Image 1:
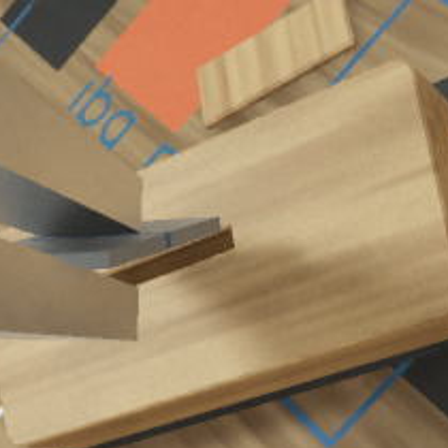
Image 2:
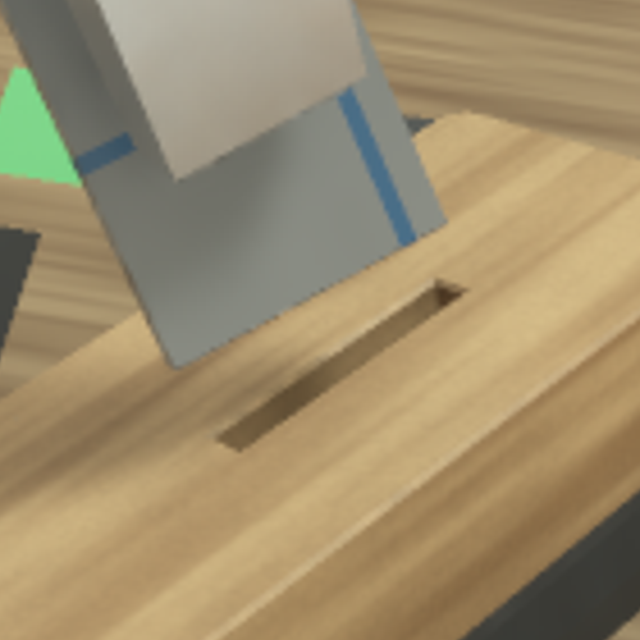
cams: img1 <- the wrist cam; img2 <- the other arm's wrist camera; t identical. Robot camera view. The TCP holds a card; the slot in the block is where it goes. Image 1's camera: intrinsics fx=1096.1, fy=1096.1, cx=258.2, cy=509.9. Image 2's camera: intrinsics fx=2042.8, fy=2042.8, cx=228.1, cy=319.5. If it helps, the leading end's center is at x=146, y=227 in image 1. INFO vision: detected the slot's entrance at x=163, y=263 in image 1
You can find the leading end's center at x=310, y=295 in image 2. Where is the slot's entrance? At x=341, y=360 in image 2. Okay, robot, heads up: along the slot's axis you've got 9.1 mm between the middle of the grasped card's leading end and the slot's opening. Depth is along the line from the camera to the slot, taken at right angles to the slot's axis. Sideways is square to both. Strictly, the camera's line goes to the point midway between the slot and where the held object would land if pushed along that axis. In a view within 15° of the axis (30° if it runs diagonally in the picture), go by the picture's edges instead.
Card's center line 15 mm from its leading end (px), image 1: x=95, y=243
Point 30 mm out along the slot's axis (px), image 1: x=38, y=222
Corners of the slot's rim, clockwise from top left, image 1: x=97, y=278, x=229, y=227, x=233, y=247, x=100, y=297
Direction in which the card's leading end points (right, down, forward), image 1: [0.38, -0.36, 0.85]
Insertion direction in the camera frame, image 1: [0.47, -0.02, 0.88]
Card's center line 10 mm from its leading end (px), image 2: x=256, y=175
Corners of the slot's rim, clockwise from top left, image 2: x=211, y=434, x=433, y=280, x=462, y=290, x=239, y=448
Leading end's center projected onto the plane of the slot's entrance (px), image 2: x=330, y=393
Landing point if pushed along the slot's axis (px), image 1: x=179, y=240

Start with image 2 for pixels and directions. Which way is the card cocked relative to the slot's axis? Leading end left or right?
Right

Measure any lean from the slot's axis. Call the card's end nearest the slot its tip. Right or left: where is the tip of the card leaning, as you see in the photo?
right

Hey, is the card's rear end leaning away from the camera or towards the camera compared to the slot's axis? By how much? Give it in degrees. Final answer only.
17° away

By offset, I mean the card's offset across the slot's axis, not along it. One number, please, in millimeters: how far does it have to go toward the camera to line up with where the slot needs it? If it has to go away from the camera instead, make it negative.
-4 mm

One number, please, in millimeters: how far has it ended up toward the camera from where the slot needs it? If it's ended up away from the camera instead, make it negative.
+4 mm

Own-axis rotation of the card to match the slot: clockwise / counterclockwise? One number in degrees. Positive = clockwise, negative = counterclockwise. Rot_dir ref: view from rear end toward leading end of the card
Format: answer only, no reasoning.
-16

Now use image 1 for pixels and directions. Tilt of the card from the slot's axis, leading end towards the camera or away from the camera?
Away

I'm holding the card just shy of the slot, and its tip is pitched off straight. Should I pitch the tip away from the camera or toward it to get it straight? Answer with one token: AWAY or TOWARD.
TOWARD
